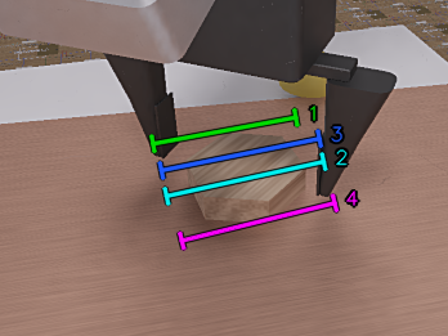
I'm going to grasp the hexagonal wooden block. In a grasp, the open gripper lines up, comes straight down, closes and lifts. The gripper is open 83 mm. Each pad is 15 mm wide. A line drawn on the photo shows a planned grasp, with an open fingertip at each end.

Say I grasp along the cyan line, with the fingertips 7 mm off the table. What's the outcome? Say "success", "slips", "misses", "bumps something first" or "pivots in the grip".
success
